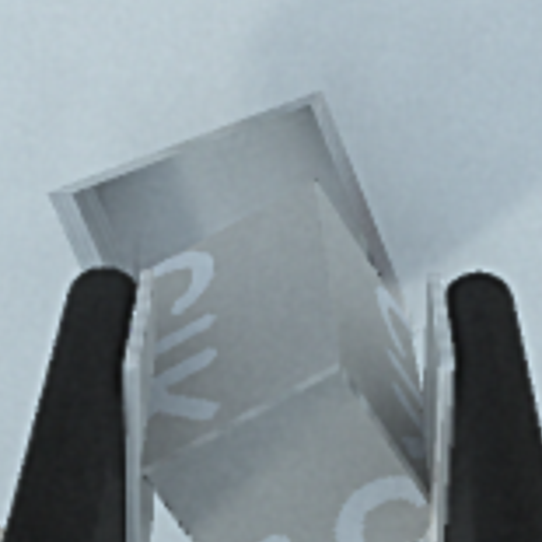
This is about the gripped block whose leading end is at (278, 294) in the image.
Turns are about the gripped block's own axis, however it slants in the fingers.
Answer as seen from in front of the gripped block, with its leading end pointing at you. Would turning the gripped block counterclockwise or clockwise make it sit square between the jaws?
counterclockwise
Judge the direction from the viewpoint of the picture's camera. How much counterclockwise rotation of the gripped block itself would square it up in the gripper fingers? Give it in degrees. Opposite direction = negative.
-31
